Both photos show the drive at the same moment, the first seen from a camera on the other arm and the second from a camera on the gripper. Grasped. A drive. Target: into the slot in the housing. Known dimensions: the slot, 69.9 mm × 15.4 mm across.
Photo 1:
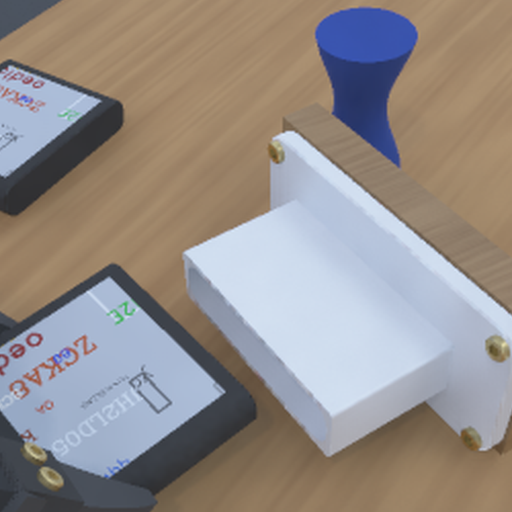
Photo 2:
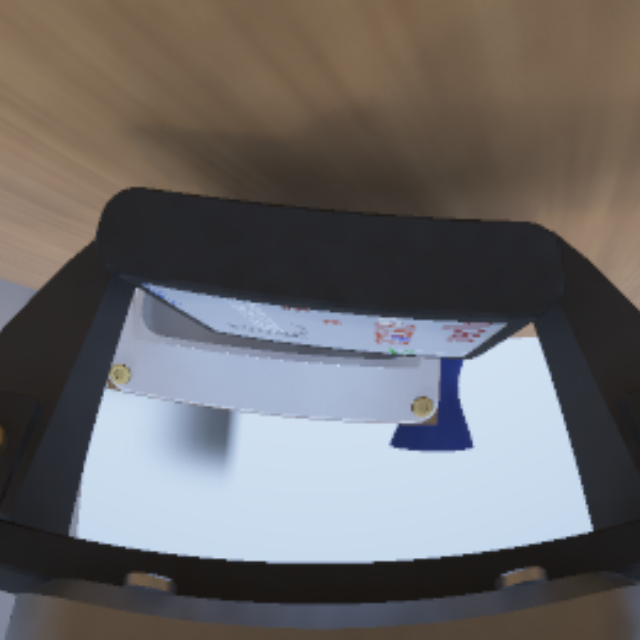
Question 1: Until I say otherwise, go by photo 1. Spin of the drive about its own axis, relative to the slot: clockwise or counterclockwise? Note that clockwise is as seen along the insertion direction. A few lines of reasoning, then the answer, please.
Across its leading end, its midline runs from x=115, y=271 to x=256, y=410
Matched to the slot, that would run from x=116, y=274 to x=256, y=407
So it's rolled about 3° clockwise
Answer: Clockwise

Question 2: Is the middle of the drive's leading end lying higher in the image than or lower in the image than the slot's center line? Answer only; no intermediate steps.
Higher

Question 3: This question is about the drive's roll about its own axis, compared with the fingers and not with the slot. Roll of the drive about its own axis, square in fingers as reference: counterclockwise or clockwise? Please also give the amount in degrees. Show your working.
Across its leading end, its midline runs from x=115, y=271 to x=256, y=410
Square in the fingers, that would run from x=118, y=281 to x=255, y=400
So it's rolled about 8° clockwise
Answer: 8° clockwise

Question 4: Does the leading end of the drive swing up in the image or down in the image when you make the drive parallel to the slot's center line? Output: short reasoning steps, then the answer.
Leading end at x=181, y=336
50 mm back along its center line: x=36, y=437
If it were straight, that would be at x=23, y=415
The difference has a component of 25.0 px down in the image
At about 3.69 px/mm, that's 25.0 / 3.69 = 6.8 mm
Its rear end leans asin(6.8 / 50) = 8° that way, so its leading end points up in the image
Answer: Down

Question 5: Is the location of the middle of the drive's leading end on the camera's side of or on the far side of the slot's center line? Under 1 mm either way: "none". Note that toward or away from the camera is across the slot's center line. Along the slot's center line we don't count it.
Far side

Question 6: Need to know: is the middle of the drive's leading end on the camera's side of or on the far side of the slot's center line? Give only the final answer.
Far side
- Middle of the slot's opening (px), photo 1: x=252, y=349
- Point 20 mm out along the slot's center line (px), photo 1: x=191, y=380
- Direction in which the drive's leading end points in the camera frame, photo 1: [0.77, -0.55, 0.32]
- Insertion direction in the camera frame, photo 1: [0.84, -0.43, 0.32]
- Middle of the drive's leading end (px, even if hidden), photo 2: x=342, y=321
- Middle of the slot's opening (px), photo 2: x=275, y=321
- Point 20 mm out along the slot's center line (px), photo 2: x=270, y=315
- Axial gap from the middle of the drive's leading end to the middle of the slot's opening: 13.8 mm
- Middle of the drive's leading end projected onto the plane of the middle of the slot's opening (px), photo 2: x=339, y=324
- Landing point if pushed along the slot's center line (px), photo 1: x=221, y=316

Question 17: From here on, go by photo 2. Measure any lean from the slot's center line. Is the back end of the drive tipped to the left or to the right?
left

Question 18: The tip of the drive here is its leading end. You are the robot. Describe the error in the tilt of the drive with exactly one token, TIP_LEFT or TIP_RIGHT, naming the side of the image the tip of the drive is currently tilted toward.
TIP_RIGHT
